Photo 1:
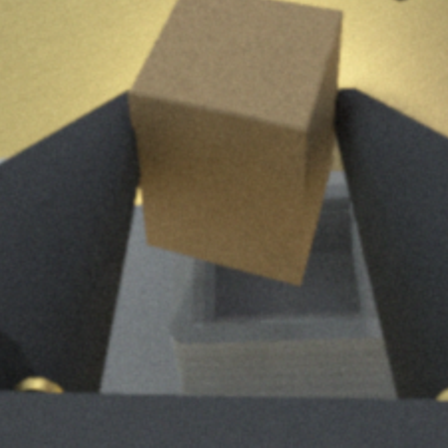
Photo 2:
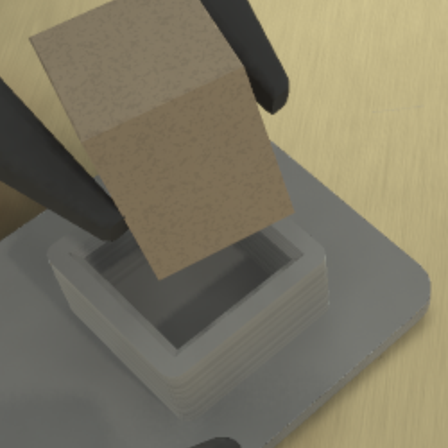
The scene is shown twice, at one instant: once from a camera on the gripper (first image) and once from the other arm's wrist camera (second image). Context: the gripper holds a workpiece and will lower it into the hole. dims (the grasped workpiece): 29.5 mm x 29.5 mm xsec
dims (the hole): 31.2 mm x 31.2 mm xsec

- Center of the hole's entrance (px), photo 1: (280, 249)
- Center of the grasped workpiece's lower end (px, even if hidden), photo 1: (243, 203)
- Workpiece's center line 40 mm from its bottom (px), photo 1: (240, 54)
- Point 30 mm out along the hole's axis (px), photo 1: (268, 136)
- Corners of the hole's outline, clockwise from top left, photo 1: (206, 198), (349, 190), (368, 309), (202, 316)
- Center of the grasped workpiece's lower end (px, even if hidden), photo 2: (200, 198)
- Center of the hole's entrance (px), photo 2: (186, 253)
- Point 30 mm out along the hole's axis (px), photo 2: (163, 165)
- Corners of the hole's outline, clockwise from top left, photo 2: (81, 253), (196, 171), (291, 254), (175, 345)
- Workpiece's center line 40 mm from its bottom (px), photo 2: (135, 56)
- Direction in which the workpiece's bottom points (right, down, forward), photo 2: [0.11, 0.55, 0.83]
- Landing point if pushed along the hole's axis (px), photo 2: (209, 235)
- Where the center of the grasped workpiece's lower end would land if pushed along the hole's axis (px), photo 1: (249, 252)

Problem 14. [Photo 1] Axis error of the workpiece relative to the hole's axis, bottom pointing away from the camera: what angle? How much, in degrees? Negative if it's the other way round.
8

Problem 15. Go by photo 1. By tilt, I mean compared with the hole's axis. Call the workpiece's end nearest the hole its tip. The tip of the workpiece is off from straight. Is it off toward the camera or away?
away

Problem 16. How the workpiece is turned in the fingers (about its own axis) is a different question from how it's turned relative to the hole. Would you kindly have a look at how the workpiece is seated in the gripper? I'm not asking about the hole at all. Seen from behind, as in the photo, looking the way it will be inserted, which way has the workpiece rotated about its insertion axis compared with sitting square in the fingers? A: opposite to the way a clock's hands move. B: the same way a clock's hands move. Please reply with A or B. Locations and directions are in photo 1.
B

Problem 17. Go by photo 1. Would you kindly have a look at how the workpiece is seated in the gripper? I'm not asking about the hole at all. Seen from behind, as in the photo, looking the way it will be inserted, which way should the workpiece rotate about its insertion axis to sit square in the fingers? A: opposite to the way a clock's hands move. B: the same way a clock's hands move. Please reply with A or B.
A

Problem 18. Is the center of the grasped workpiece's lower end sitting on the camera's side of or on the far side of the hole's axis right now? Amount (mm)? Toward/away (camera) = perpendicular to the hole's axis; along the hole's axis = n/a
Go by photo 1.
Far side, 0.1 mm

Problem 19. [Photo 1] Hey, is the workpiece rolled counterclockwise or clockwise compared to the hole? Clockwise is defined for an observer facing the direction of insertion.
Clockwise

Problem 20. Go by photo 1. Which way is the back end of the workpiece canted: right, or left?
It's canted right.

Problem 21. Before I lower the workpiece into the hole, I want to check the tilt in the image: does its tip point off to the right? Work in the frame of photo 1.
No

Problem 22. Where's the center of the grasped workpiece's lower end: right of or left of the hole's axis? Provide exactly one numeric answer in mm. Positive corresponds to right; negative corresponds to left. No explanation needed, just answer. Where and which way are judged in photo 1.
-6.3

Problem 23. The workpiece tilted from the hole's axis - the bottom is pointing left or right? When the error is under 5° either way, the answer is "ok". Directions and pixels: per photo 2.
Right

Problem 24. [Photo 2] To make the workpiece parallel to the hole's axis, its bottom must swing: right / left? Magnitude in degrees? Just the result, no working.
Left, 8°
